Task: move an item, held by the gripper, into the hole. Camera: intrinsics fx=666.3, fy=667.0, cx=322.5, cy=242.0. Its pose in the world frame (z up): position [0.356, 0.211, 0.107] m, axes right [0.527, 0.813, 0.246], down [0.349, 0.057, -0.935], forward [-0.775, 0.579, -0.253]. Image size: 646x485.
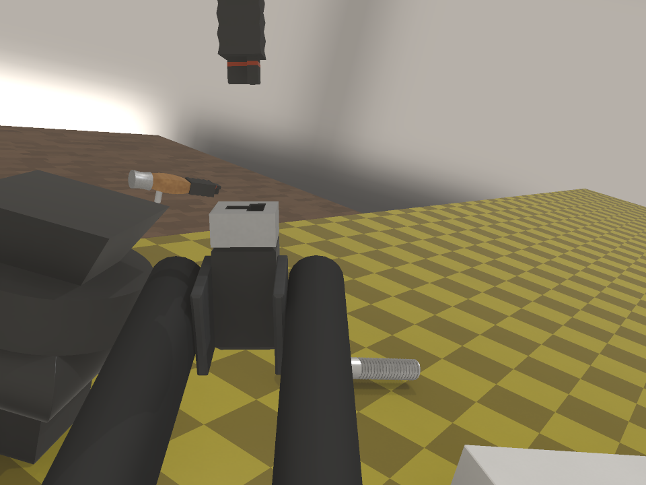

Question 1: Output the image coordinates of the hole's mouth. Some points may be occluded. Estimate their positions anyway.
(245, 207)
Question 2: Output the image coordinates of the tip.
(243, 83)
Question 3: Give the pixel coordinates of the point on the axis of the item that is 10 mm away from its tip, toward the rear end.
(242, 31)
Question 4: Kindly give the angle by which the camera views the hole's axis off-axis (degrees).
79°
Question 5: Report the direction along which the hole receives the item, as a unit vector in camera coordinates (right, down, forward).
[0.00, 0.97, 0.25]
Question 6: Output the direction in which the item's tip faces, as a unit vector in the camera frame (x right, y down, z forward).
[0.01, 0.98, 0.18]
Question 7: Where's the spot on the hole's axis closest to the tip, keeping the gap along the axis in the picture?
(241, 85)
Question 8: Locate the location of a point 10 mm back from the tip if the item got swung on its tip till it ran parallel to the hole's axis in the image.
(242, 31)
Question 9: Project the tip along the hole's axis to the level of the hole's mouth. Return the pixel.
(247, 194)
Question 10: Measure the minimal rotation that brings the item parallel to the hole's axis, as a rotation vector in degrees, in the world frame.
[2, 4, 1]
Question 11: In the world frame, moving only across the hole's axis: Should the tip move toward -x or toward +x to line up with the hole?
+x
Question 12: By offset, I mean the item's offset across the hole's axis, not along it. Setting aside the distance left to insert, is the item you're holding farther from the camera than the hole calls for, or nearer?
Farther
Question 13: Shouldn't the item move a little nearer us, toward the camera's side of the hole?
Yes
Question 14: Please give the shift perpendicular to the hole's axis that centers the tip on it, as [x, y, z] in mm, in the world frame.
[12.1, -6.6, 0.5]
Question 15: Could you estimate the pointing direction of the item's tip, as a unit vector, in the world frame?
[0.21, 0.17, -0.96]
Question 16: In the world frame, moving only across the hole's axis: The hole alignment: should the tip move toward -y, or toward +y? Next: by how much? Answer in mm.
-y, 6.6 mm
